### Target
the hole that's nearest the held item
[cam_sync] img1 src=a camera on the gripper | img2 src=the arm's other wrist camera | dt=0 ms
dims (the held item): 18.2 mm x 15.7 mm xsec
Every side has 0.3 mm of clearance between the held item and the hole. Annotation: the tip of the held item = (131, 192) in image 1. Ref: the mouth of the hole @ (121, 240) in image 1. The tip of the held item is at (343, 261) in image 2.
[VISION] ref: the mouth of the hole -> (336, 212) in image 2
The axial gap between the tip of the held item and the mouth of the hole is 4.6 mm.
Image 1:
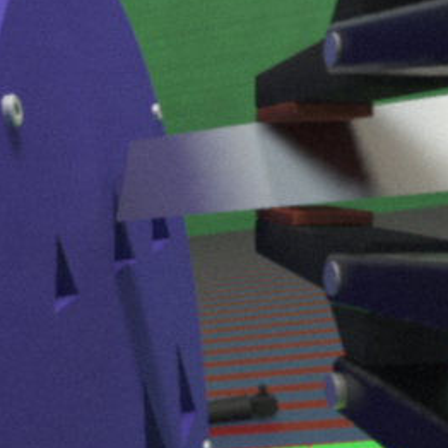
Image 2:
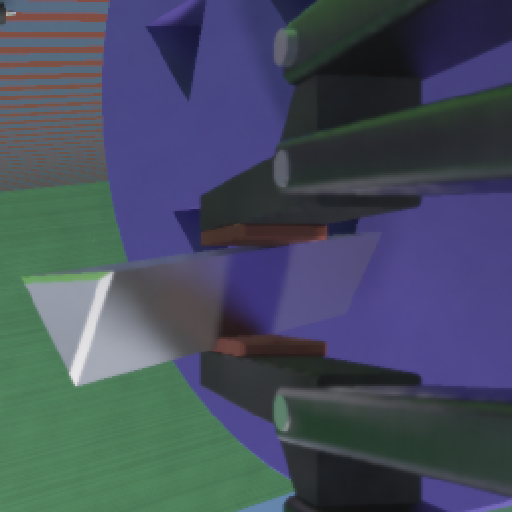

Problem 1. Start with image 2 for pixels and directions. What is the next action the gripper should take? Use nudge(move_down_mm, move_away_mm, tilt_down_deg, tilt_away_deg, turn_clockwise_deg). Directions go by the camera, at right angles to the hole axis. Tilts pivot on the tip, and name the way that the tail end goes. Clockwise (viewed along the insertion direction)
nudge(-10.0, 4.4, 0, 17, -4)
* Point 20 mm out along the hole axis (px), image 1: (215, 228)
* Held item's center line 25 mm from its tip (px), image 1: (245, 179)
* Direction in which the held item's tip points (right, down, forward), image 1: [-0.87, 0.11, 0.47]
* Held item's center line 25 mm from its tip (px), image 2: (276, 273)
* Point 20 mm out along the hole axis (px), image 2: (262, 222)
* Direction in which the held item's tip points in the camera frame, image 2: [0.70, -0.11, 0.71]
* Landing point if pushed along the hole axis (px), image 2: (360, 258)
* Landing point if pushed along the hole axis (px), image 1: (110, 195)

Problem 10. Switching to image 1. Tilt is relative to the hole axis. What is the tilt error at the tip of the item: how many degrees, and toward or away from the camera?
16° away from the camera
